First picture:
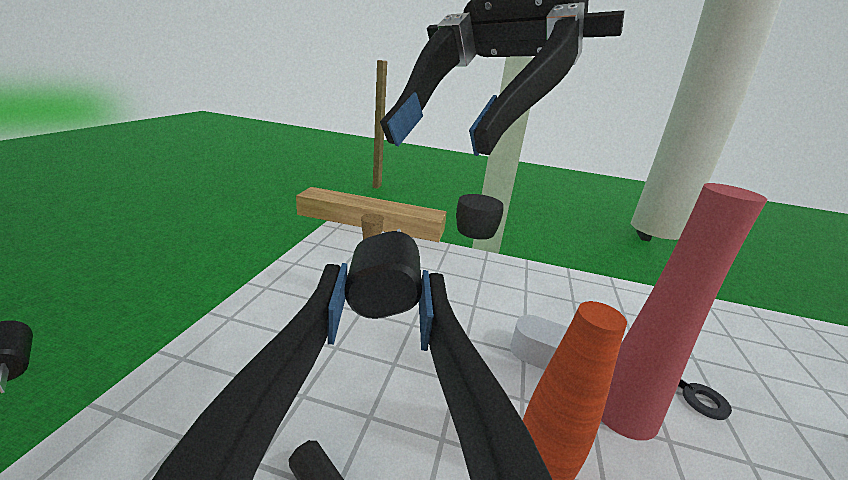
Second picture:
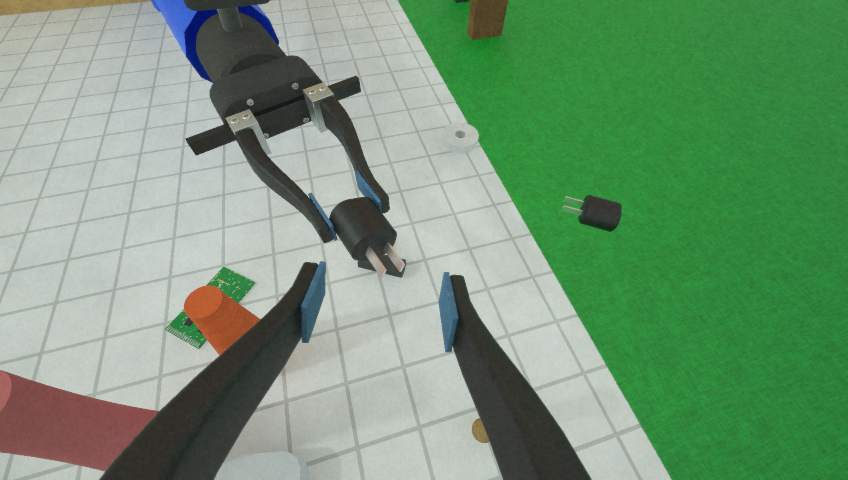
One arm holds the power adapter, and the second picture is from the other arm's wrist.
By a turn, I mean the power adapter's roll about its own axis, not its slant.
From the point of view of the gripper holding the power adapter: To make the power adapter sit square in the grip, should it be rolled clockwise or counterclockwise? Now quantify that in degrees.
24° clockwise
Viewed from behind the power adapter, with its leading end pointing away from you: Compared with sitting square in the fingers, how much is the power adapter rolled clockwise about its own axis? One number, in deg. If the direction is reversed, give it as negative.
-24
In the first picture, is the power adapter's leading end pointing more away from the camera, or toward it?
away
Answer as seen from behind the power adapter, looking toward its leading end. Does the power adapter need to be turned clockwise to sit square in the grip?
yes
